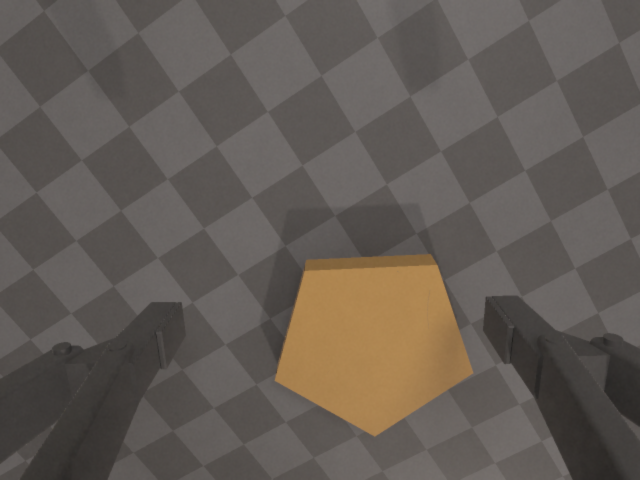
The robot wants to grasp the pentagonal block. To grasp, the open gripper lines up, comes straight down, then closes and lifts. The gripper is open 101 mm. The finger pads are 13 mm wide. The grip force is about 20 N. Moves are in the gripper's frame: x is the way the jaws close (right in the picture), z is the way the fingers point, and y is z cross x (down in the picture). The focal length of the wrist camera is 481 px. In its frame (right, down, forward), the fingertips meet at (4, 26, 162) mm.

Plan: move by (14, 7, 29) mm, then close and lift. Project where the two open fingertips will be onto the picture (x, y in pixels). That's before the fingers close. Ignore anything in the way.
(242, 299) and (496, 295)

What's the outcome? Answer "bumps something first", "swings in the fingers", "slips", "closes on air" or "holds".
closes on air

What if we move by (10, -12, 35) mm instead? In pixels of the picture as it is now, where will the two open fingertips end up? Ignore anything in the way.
(230, 251) and (483, 246)
